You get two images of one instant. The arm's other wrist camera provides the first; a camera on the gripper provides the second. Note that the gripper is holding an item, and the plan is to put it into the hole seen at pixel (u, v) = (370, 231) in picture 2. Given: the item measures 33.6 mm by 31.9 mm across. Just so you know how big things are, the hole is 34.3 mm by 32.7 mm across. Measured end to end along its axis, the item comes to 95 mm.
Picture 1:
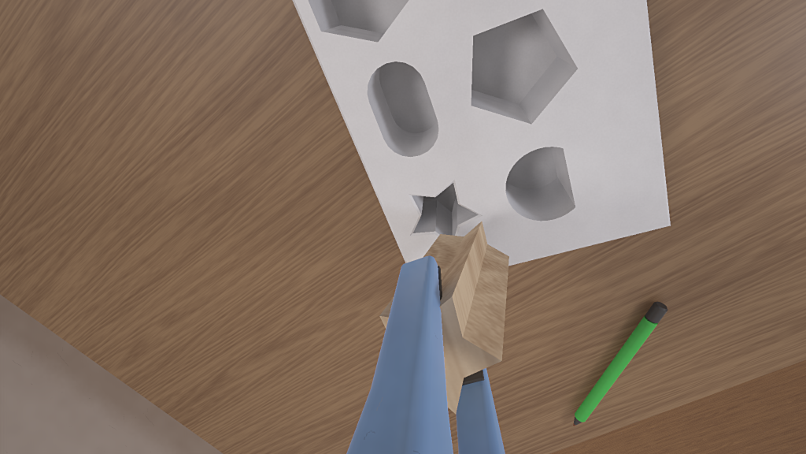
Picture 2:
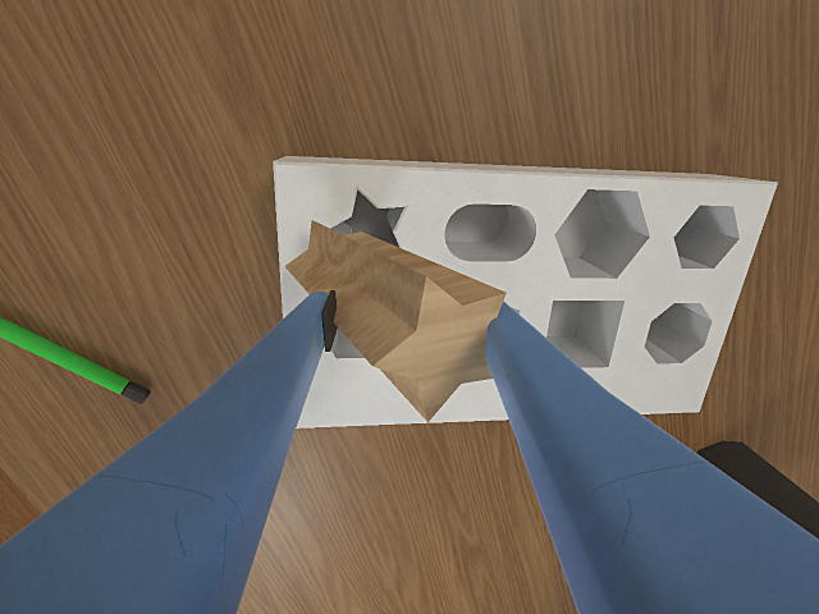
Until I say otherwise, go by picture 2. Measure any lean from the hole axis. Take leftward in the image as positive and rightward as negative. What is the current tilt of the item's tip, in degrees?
18°
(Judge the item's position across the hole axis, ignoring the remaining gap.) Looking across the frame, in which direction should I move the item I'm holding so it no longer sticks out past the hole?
To the right.
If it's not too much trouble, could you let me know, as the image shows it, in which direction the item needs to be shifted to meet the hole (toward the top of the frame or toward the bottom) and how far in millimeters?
Toward the top of the frame, 8.3 mm
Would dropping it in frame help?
No
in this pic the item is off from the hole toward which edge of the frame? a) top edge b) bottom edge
b
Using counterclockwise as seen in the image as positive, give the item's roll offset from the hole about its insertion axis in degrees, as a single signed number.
3
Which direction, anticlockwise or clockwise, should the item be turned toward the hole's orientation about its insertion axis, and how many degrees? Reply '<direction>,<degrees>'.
clockwise,3
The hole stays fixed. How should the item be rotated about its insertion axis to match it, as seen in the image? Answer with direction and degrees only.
clockwise 3 degrees
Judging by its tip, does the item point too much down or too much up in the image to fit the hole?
down
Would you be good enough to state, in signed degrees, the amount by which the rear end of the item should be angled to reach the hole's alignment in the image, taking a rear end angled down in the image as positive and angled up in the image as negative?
+3°
